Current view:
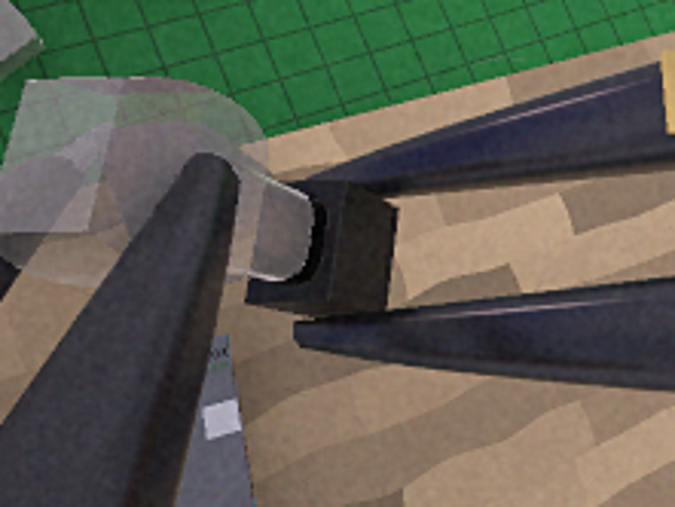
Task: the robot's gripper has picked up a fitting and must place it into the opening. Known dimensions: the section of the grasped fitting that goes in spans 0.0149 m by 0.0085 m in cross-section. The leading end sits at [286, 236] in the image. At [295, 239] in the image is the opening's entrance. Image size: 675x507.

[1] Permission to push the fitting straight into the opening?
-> Yes. It's lined up and straight, so push it straight in.
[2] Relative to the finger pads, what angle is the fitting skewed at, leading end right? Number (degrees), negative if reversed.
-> 0
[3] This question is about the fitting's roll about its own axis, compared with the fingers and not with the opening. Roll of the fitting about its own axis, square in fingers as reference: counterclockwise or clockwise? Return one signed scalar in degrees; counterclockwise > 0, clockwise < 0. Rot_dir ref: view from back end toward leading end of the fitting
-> 0
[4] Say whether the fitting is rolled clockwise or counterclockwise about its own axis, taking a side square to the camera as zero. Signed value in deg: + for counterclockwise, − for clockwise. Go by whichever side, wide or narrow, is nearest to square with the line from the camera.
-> 20
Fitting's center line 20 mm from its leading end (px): [213, 210]
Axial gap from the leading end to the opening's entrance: 3.2 mm
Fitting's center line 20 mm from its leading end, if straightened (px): [213, 210]
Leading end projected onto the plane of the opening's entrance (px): [296, 239]
